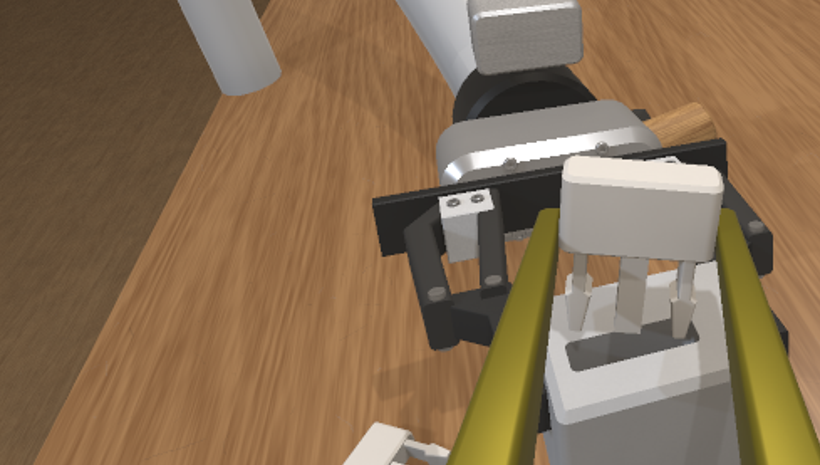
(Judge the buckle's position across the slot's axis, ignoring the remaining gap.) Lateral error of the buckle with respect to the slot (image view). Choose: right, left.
Left
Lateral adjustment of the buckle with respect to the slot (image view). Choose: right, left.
Right
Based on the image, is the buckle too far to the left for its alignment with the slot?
Yes
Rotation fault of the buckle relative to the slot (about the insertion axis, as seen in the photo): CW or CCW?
CW
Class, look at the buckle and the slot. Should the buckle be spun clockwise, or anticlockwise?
anticlockwise
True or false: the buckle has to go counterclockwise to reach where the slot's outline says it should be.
True.
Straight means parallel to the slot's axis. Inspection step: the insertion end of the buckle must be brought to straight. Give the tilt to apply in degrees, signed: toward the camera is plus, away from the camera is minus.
-5°
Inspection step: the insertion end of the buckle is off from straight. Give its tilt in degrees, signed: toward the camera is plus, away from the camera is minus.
5°
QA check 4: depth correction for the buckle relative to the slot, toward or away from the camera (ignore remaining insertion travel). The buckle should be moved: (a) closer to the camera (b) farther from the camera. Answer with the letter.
a
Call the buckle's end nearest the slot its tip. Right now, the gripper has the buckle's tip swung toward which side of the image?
Left
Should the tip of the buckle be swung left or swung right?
It should be swung right.
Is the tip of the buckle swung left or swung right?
It's swung left.
